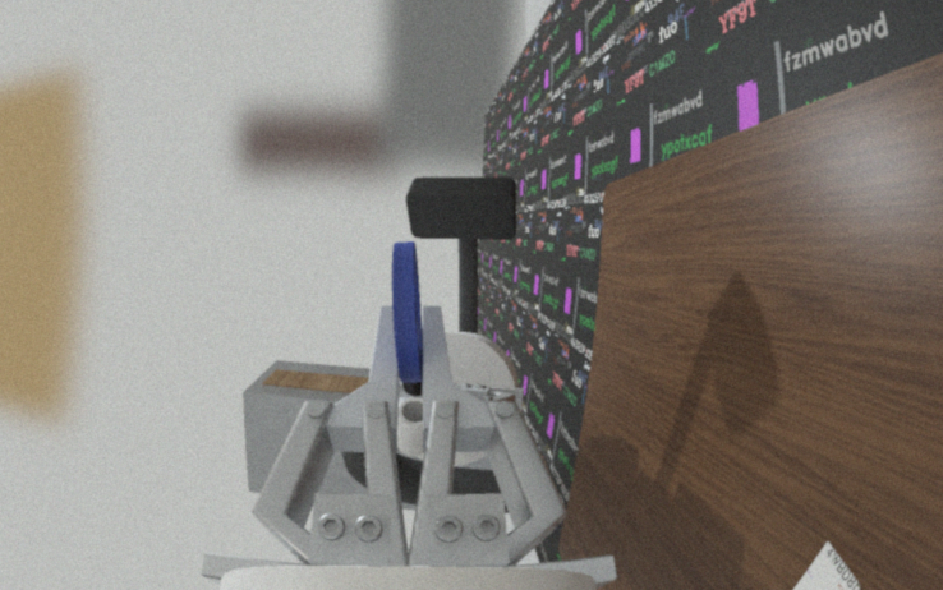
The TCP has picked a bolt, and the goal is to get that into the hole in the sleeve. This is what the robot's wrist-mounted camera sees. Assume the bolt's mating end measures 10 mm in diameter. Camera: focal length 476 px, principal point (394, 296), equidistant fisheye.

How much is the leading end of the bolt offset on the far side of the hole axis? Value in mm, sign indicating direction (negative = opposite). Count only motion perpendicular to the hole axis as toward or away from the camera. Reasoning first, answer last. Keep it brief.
Tip at (416, 385), hole at (415, 411)
Gap along the axis ≈ 23.2 mm
Pushed straight in, it lands at (414, 421)
Its miss has a component of 9.7 px towards the camera
Scale that way ≈ 2.08 px/mm
Offset = 9.7 / 2.08 = 4.7 mm
So: -4.7
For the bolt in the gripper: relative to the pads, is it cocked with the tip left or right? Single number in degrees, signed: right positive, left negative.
4
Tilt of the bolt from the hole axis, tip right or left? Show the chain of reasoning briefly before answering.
Tip at (416, 385)
50 mm back along its center line: (405, 278)
If it were straight, that would be at (421, 277)
The difference has a component of 16.5 px left
At about 3.56 px/mm, that's 16.5 / 3.56 = 4.6 mm
Its tail end leans asin(4.6 / 50) = 5° that way, so its tip points right
So: Right
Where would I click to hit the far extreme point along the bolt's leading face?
(417, 375)
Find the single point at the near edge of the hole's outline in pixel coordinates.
(414, 422)
